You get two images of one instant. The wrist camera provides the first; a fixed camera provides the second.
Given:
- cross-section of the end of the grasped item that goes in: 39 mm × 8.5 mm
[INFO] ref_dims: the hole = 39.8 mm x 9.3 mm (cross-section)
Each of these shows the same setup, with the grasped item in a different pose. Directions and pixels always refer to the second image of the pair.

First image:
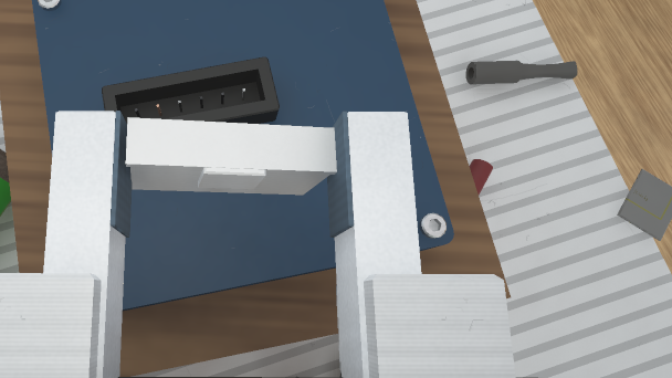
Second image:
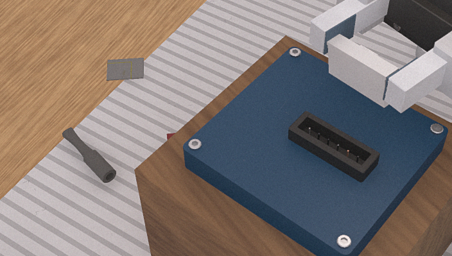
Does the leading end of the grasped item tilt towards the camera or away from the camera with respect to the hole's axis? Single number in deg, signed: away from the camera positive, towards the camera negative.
-4

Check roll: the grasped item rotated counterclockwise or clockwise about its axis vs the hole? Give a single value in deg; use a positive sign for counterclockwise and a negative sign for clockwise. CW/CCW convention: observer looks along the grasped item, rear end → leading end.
-11

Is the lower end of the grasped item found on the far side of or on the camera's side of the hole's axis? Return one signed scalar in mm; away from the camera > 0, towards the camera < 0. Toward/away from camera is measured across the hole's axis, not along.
25
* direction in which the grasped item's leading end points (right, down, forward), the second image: [0.11, 0.73, 0.68]
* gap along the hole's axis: 16 mm

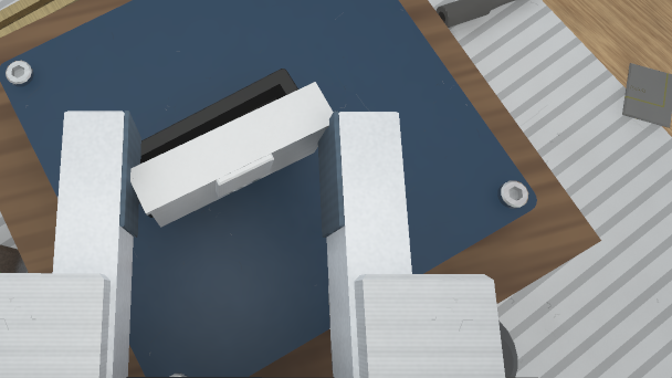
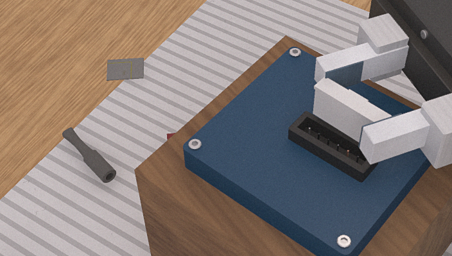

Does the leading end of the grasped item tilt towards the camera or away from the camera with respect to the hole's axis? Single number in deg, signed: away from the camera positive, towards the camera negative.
0

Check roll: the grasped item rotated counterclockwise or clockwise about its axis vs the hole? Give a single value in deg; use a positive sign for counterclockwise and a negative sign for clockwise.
-2

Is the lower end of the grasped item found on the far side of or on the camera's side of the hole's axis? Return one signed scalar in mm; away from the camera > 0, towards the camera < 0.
8
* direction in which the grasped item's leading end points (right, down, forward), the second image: [0.01, 0.66, 0.75]
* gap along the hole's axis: 2 mm

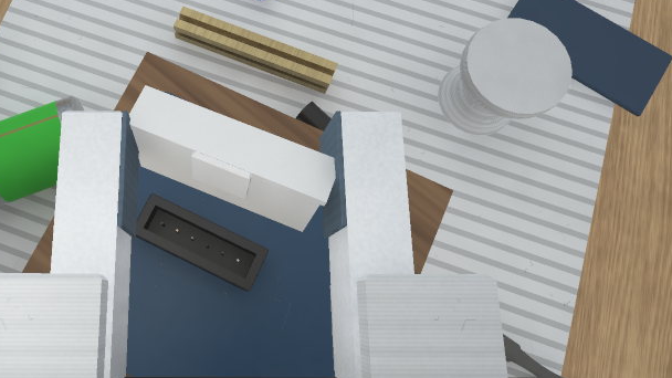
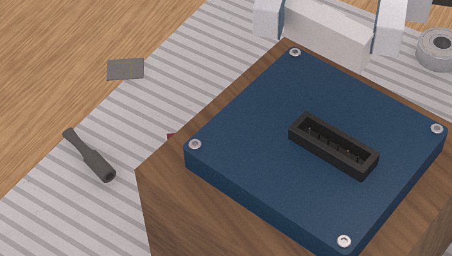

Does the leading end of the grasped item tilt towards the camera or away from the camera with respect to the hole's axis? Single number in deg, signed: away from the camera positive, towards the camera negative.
8

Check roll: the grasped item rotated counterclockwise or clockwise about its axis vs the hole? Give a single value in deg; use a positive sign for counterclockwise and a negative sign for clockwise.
3

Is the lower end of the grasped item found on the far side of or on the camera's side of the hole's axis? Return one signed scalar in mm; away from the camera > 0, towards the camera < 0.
-4
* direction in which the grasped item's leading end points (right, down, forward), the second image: [0.06, 0.56, 0.83]
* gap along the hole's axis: 67 mm

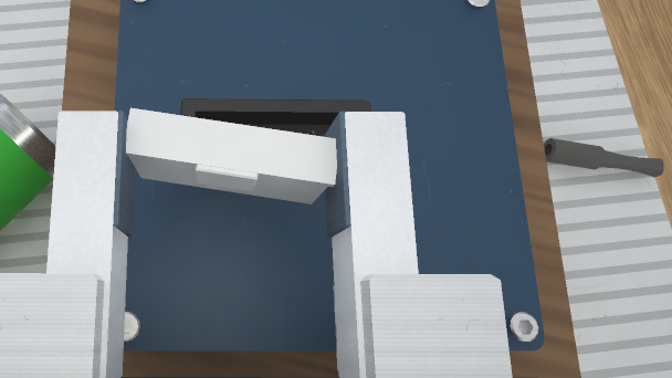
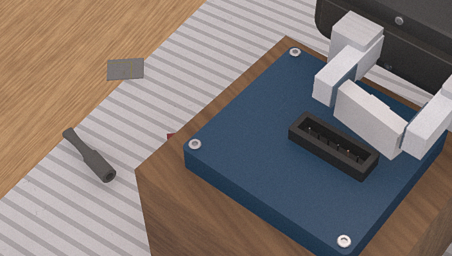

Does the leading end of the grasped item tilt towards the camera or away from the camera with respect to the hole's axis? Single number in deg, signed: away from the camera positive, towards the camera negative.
0

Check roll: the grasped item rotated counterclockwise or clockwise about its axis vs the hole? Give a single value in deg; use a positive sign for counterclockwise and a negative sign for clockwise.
-9

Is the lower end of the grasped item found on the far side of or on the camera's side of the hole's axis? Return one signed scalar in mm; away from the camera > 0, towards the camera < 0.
5
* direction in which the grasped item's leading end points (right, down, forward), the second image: [-0.03, 0.66, 0.75]
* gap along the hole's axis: 3 mm
